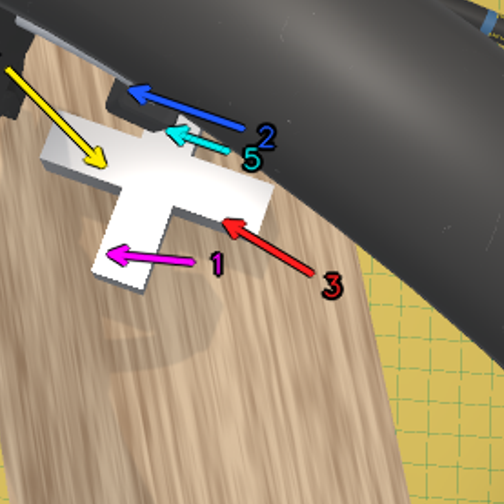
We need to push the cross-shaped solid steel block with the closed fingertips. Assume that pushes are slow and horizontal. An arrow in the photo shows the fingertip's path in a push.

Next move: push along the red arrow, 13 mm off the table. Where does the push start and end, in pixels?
From (311, 273) to (226, 222)

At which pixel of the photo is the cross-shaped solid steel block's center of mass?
(157, 177)

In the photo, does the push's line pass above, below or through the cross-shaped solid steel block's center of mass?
Through it

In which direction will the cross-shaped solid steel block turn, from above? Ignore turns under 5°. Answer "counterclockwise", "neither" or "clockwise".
neither
